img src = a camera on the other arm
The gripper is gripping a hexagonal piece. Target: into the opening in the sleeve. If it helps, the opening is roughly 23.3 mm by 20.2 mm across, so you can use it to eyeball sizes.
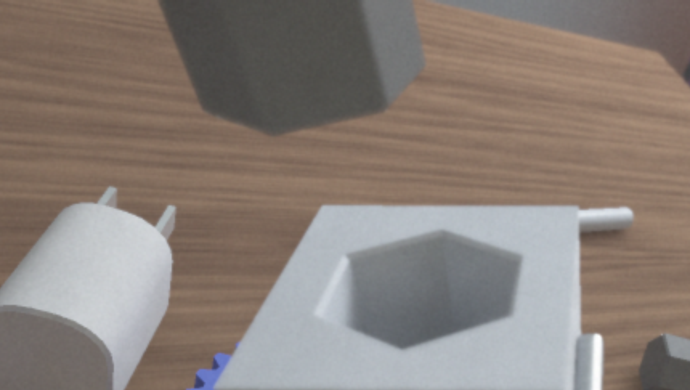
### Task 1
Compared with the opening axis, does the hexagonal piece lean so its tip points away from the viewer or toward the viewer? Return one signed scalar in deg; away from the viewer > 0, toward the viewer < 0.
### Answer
-1.4
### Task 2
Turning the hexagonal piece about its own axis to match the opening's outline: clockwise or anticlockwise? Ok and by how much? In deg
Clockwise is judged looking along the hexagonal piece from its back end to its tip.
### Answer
8.1° anticlockwise
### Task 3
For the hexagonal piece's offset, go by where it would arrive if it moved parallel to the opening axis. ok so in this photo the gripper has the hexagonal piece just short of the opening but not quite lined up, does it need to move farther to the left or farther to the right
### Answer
farther to the right
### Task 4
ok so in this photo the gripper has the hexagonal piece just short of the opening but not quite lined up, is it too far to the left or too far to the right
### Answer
too far to the left
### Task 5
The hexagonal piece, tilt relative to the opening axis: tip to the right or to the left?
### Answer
Right
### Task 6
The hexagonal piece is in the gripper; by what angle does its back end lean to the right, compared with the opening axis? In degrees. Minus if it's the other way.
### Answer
-4.3
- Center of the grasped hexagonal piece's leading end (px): (320,94)
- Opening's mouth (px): (423,283)
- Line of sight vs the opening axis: 58.0°
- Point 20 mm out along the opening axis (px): (393,106)
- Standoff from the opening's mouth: 21.6 mm
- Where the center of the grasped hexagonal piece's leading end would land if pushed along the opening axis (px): (364,289)
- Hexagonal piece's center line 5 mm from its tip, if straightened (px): (307,38)
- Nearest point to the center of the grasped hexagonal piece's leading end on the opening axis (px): (390,89)
